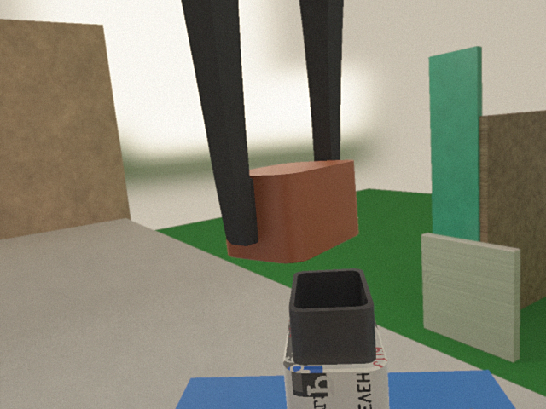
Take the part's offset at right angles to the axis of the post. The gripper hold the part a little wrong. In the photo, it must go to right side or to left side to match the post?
Right side
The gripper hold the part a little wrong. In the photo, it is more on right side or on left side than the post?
Left side
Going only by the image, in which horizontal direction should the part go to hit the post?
Rightward
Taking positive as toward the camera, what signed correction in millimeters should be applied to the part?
+9.1 mm
